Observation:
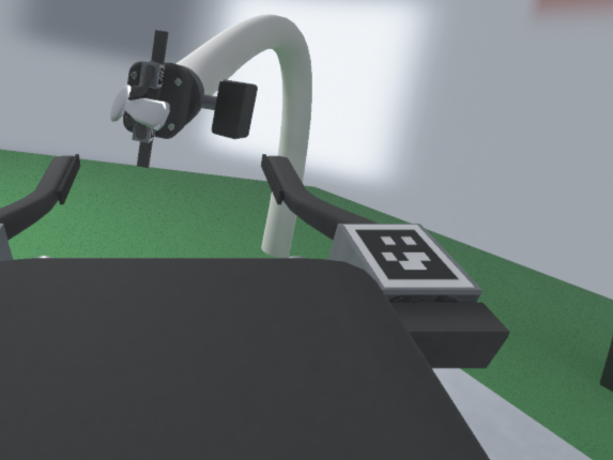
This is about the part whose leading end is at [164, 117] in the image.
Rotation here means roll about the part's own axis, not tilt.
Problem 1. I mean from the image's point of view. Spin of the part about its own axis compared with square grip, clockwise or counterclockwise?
Clockwise
